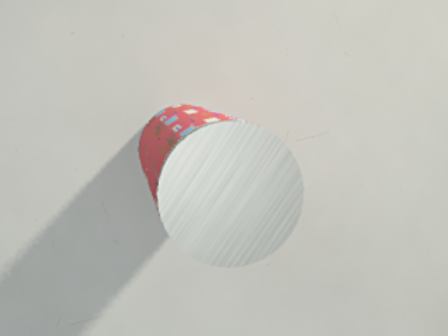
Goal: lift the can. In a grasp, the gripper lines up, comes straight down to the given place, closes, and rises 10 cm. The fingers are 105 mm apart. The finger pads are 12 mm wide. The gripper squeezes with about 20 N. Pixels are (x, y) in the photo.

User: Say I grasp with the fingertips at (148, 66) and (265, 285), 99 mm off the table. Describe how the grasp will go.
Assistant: It's held firmly, and lifts cleanly.
